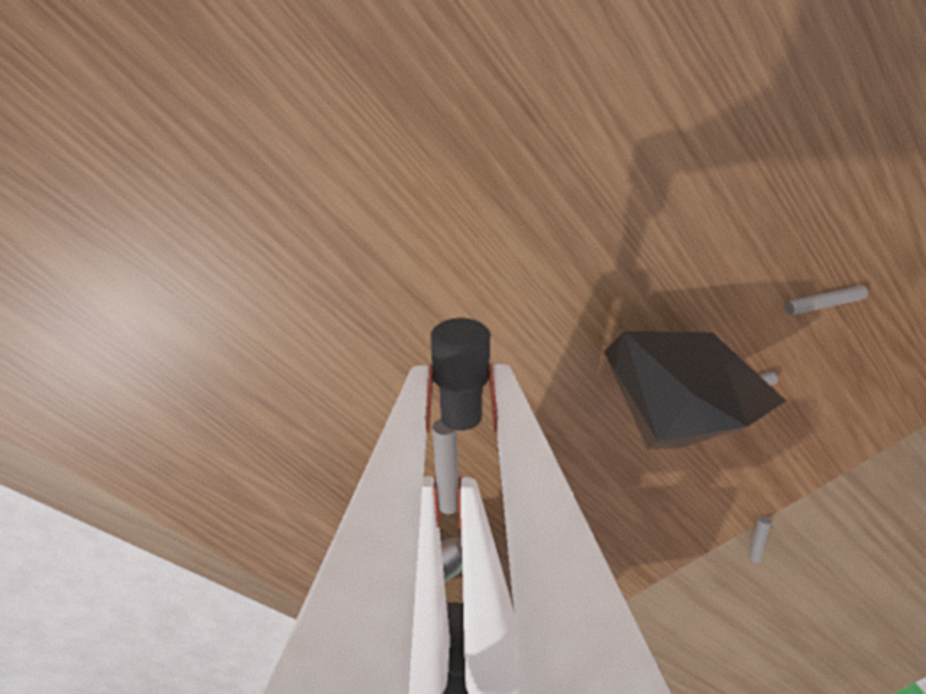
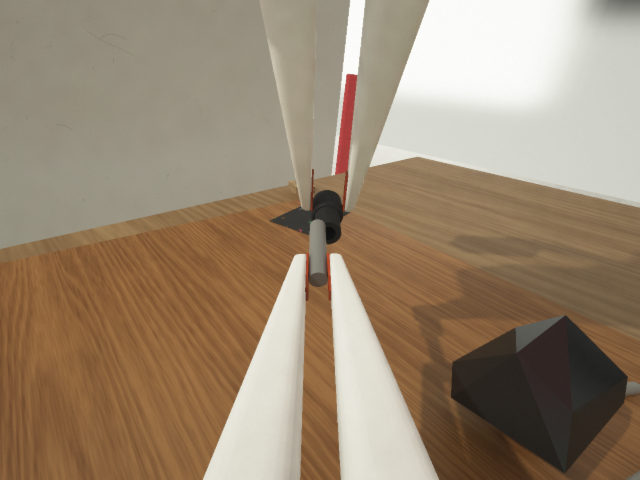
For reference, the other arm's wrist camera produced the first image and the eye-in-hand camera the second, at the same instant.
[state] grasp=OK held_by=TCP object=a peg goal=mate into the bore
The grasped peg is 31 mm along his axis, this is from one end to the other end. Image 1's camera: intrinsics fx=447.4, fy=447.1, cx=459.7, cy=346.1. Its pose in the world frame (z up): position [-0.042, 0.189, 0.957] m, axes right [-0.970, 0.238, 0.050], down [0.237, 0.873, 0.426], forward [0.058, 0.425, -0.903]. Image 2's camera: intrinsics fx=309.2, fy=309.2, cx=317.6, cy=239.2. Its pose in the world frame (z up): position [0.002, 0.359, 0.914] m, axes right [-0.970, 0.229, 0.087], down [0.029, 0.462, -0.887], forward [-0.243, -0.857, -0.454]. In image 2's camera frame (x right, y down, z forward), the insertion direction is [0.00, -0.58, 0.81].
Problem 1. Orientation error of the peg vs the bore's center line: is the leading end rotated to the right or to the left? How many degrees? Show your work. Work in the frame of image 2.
Leading end at [317, 226]
30 mm back along its center line: [318, 278]
If it were straight, that would be at [317, 278]
The difference has a component of 1.1 px to the right
At about 3.19 px/mm, that's 1.1 / 3.19 = 0.3 mm
Its tail end leans asin(0.3 / 30) = 1° that way, so its leading end points to the left
Answer: Left, 1 degree
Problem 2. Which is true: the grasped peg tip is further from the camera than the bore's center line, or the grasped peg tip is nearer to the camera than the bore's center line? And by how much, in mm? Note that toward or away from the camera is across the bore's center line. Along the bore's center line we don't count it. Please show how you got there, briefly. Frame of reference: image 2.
Image 2: leading end at [317, 226], bore at [327, 233]
Image 1: leading end at [444, 426], bore at [461, 416]
Let g be the gap along the axis, d the offset away from image 2's camera, and s the offset to the right in image 2
s ≈ -4.0 mm
In image 2 it looks -3.1 mm out along the axis: 0.57 g + 0.82 d + 0.02 s = -3.1
In image 1 it looks 2.5 mm out along the axis: 0.74 g - 0.68 d + 0.04 s = 2.5
Solving: g = 0.1 mm, d = -3.8 mm
Answer: Nearer, 3.8 mm
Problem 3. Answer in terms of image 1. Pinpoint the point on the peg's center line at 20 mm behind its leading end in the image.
[447, 479]
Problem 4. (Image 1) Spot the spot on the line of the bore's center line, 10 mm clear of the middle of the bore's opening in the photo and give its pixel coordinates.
[461, 443]
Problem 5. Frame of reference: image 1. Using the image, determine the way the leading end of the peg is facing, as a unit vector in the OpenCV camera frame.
[-0.02, -0.83, -0.55]
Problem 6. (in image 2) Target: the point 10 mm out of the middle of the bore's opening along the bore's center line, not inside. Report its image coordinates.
[328, 248]
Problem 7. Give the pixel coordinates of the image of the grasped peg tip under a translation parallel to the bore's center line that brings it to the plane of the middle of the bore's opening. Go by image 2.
[317, 225]
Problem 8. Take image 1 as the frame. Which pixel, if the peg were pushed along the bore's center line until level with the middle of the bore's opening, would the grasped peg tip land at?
[444, 425]
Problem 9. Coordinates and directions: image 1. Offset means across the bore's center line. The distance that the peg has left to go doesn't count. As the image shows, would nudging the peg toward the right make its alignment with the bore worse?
No
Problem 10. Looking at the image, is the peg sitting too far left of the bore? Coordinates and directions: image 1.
Yes
